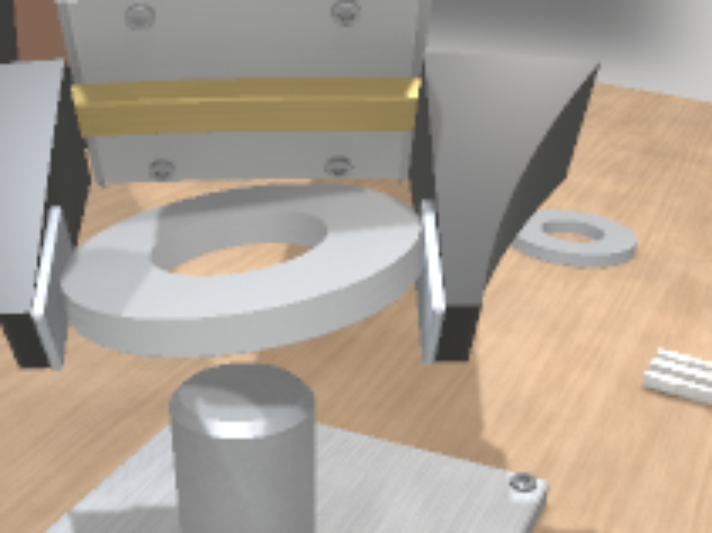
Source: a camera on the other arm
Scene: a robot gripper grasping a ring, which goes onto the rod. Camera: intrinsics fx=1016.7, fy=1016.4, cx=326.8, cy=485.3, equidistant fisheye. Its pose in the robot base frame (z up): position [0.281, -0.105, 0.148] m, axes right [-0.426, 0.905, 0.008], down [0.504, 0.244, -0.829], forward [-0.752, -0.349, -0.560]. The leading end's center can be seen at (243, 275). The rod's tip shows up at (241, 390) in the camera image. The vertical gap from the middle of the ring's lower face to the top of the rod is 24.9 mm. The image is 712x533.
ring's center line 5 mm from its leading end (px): (239, 246)
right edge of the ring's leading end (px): (420, 251)
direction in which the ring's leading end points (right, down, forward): [0.11, 0.82, 0.56]
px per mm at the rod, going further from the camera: 2.7
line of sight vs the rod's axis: 61°
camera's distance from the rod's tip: 17.9 cm
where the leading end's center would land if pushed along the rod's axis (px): (248, 413)
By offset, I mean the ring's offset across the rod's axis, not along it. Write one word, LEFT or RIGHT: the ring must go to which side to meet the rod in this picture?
LEFT
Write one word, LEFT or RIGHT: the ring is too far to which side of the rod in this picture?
RIGHT
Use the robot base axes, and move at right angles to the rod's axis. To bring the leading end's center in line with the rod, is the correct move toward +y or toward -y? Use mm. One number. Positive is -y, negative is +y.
4.9
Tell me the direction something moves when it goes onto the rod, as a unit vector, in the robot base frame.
[0.00, 0.00, -1.00]
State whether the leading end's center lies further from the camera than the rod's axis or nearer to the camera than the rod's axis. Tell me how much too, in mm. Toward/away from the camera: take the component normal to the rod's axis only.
nearer, 8.0 mm
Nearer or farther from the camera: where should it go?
farther
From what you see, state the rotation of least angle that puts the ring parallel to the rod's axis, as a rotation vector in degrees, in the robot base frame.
[-6, -3, 0]
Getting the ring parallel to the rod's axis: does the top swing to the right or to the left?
right
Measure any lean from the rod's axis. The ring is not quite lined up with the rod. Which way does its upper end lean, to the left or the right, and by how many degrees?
To the left, 7°
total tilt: 7°
